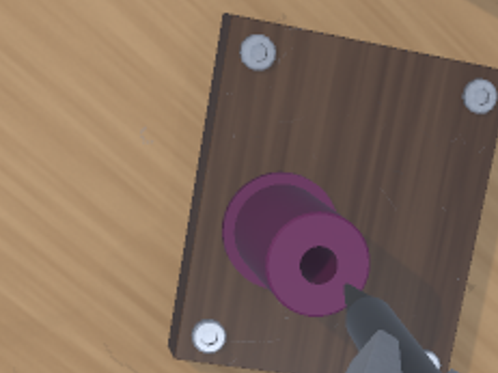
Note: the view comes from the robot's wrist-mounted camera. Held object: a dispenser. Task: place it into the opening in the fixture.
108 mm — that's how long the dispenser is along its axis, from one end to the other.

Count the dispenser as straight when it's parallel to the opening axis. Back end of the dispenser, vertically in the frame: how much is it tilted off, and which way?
4.1°, up

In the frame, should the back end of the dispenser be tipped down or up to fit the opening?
down

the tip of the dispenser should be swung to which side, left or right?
left

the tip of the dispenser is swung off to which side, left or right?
right

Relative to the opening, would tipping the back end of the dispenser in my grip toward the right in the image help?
Yes

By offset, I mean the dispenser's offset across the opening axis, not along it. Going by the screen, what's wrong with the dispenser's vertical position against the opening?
It's high
